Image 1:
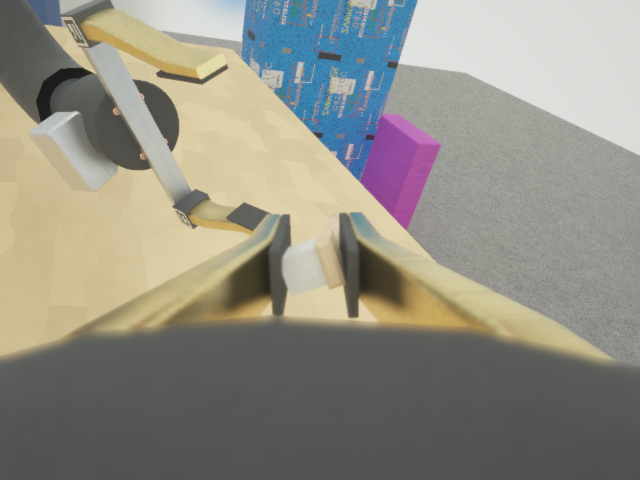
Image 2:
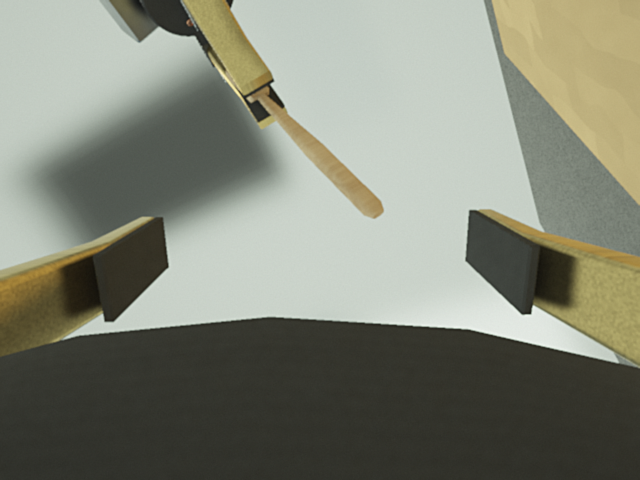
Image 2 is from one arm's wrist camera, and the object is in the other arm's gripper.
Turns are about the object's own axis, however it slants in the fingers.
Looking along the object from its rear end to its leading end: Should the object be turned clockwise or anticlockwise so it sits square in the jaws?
Clockwise
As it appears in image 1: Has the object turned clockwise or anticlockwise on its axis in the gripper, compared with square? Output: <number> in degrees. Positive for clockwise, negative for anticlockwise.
-18
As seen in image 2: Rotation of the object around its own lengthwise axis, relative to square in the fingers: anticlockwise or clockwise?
Clockwise
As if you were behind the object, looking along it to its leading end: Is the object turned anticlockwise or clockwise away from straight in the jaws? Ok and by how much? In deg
Anticlockwise, 18°
